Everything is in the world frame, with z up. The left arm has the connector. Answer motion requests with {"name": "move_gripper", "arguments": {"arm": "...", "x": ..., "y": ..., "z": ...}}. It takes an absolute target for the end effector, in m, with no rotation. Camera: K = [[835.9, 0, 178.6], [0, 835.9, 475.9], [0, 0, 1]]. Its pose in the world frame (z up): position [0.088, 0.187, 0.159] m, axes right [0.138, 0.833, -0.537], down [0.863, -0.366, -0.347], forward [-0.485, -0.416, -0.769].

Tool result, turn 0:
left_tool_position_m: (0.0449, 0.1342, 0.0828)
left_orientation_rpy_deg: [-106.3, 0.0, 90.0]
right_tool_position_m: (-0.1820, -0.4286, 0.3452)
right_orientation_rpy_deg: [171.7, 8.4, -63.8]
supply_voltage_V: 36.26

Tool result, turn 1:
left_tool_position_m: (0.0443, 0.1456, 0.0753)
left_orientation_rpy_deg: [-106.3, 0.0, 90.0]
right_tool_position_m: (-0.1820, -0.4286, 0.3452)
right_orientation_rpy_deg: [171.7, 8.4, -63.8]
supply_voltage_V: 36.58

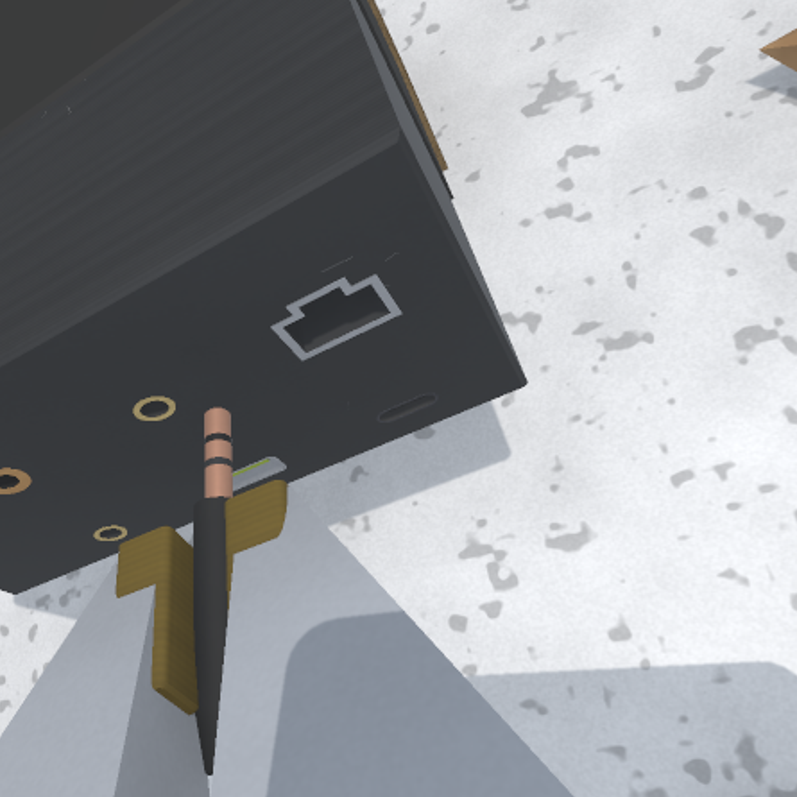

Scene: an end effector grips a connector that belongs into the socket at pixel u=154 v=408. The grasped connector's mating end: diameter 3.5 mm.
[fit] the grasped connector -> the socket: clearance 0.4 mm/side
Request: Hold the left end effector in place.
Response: {"name": "move_gripper", "arguments": {"arm": "left", "x": 0.0443, "y": 0.1456, "z": 0.0753}}
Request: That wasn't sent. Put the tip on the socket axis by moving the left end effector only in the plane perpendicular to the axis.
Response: {"name": "move_gripper", "arguments": {"arm": "left", "x": 0.0443, "y": 0.1349, "z": 0.0730}}
